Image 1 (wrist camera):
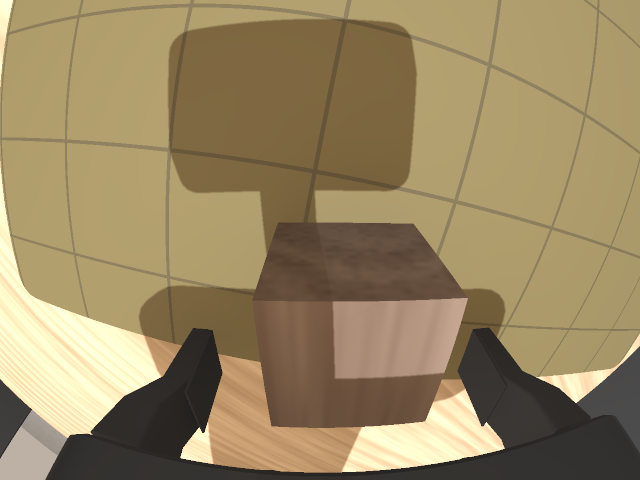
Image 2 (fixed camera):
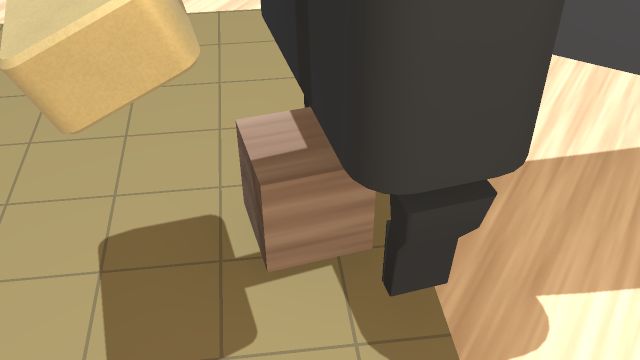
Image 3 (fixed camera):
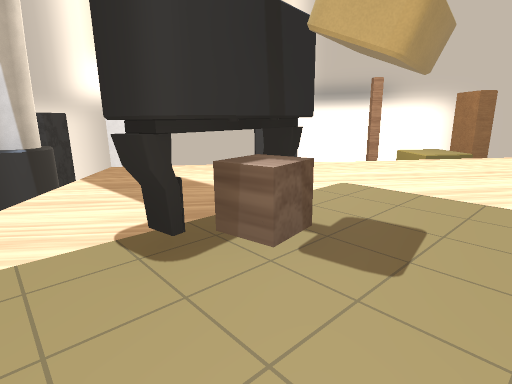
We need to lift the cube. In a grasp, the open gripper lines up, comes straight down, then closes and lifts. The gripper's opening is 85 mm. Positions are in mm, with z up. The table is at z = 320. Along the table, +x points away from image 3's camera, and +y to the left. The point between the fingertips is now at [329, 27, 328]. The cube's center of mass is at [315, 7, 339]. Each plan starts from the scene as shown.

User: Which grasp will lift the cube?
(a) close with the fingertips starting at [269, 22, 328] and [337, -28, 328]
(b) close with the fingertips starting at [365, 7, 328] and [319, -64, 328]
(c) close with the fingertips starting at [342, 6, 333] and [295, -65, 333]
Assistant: (a)

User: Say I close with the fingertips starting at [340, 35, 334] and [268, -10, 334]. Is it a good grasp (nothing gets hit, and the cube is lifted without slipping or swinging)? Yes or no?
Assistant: Yes

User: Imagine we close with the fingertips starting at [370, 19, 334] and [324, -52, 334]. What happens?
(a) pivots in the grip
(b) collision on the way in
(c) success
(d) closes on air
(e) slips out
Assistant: d

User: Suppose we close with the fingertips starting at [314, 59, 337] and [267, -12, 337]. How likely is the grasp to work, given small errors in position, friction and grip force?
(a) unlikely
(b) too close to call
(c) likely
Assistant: a
